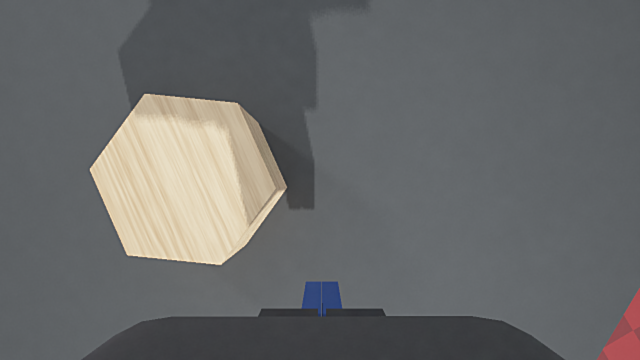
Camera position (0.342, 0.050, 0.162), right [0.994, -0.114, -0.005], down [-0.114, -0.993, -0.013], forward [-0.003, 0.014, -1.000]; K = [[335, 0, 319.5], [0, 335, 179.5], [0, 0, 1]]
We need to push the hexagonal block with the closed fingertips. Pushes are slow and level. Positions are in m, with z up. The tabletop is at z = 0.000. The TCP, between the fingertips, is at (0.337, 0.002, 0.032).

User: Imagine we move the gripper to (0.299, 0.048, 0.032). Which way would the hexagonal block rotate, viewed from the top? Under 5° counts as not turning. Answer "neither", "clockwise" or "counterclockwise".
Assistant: neither

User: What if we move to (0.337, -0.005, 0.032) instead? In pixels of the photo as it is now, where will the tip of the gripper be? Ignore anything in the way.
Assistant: (324, 327)

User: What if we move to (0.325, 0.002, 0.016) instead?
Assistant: (294, 297)

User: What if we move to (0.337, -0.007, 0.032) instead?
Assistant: (324, 332)

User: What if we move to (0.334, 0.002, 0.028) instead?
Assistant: (313, 305)
